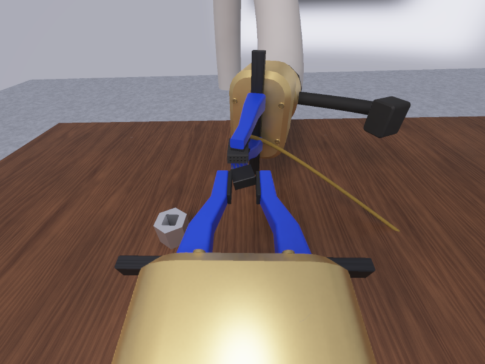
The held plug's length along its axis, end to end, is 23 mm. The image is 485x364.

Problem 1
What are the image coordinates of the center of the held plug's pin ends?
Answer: (239, 165)
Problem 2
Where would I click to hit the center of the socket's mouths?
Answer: (237, 159)
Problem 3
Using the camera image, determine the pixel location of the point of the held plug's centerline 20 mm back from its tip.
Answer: (244, 180)
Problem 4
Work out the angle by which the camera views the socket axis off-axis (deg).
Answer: 33.9°
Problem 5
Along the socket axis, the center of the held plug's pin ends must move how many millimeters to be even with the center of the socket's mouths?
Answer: 3.5 mm
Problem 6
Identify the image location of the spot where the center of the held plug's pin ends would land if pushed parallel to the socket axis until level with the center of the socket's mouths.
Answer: (239, 162)
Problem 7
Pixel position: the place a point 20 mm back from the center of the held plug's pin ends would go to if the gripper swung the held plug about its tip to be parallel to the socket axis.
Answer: (238, 183)
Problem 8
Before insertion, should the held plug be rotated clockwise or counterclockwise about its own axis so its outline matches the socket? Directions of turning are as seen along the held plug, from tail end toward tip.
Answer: Clockwise
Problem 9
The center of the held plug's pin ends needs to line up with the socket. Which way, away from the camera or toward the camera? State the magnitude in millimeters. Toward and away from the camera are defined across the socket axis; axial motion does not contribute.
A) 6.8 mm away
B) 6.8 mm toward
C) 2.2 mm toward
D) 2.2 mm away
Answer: C
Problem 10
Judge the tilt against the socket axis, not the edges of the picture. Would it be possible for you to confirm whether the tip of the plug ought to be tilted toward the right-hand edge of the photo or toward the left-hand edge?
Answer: It ought to be tilted toward the right-hand edge.
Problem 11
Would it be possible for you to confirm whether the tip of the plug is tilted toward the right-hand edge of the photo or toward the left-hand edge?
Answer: It is tilted toward the left-hand edge.
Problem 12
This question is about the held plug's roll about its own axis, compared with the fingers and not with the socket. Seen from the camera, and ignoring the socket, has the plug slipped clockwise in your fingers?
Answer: No
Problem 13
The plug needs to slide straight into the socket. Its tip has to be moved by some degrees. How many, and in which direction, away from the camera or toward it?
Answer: 7.0 degrees, toward the camera.
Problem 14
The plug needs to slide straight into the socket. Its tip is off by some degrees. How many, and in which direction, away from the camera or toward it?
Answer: 7.0 degrees, away from the camera.
